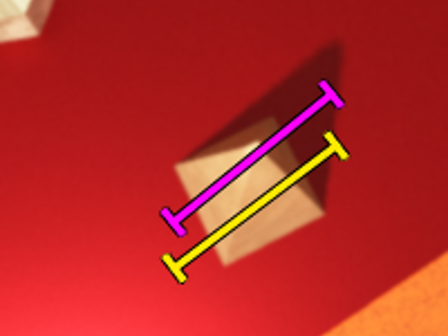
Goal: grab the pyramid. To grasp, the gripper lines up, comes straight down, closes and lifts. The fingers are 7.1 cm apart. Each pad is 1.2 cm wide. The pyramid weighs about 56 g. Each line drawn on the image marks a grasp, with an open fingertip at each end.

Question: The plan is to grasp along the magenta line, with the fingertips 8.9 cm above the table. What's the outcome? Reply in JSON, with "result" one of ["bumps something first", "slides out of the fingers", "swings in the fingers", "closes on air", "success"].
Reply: {"result": "success"}
